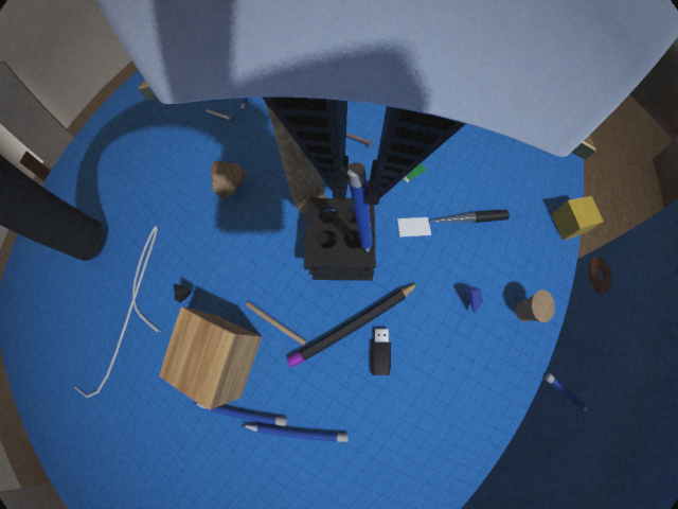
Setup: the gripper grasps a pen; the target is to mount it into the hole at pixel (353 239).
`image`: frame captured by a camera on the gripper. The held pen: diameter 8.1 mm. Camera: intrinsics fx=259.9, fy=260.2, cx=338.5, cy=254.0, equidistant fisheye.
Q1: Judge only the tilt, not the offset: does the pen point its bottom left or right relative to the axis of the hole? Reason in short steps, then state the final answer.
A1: Bottom at [367, 252]
50 mm back along its center line: [363, 221]
If it were straight, that would be at [370, 224]
The difference has a component of 6.9 px left
At about 1.69 px/mm, that's 6.9 / 1.69 = 4.1 mm
Its top leans asin(4.1 / 50) = 5° that way, so its bottom points right
Answer: right
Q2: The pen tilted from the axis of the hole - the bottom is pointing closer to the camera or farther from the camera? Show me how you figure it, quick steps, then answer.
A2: If it were straight, the pen would be seen about 20° from end-on
It's seen about 21° from end-on
Its top leans 21 - 20 = 1° farther from the camera, so its bottom points closer to the camera
Answer: closer
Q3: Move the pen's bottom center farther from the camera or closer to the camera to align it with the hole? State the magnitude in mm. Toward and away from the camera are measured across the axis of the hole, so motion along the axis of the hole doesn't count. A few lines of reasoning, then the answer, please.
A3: Bottom at [367, 252], hole at [353, 239]
Gap along the axis ≈ 2.3 mm
Pushed straight in, it lands at [367, 253]
Its miss has a component of 14.0 px closer to the camera
Scale that way ≈ 1.19 px/mm
Offset = 14.0 / 1.19 = 11.8 mm
Answer: farther, 11.8 mm
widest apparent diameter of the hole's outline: 20 px
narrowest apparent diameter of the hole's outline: 19 px
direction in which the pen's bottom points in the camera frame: [0.15, 0.35, 0.92]
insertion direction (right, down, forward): [0.07, 0.33, 0.94]
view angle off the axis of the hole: 22°
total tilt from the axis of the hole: 5°
